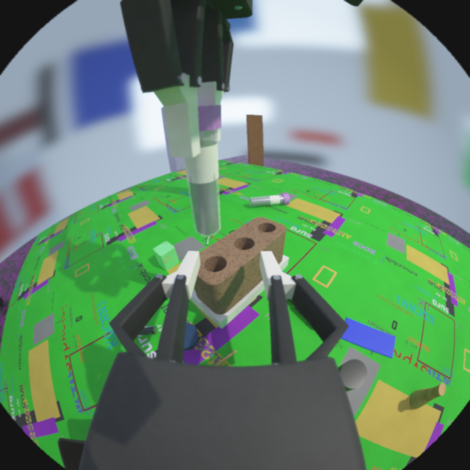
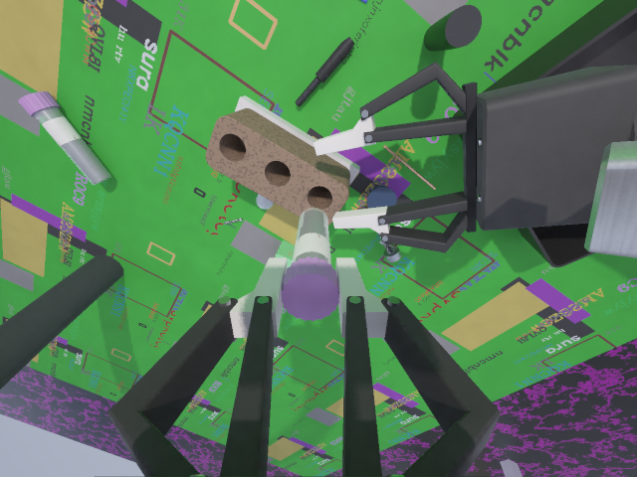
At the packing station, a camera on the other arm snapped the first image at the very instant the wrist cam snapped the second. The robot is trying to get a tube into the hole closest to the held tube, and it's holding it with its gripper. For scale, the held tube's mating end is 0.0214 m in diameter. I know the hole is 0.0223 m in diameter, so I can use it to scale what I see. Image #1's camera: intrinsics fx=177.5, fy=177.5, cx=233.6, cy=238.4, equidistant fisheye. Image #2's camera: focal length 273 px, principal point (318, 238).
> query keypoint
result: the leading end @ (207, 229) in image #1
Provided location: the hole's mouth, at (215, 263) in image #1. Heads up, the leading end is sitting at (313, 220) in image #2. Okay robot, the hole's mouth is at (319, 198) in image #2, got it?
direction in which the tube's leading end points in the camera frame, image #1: [-0.01, 0.72, 0.69]
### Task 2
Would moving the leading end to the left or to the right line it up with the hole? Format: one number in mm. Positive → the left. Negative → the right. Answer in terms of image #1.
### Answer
-1
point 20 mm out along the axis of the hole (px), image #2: (316, 208)
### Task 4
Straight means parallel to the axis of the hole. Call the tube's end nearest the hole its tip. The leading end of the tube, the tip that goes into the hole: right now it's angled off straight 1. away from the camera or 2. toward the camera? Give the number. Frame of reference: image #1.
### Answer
1
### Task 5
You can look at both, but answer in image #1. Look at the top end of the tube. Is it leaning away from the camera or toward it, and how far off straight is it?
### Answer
Toward the camera, 9 degrees
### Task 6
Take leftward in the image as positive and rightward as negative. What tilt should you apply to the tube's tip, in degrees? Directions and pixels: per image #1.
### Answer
-3°
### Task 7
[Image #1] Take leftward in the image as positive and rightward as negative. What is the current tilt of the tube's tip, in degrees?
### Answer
3°
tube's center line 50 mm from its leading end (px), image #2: (312, 251)
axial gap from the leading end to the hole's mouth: 39 mm
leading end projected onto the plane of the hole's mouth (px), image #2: (319, 199)
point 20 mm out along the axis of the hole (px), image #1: (212, 247)
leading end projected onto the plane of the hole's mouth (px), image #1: (213, 263)
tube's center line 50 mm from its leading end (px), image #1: (202, 171)
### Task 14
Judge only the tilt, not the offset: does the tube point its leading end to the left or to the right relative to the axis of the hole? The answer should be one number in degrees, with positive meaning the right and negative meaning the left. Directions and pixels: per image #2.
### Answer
-5
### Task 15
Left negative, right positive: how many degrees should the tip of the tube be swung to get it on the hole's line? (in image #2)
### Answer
5°
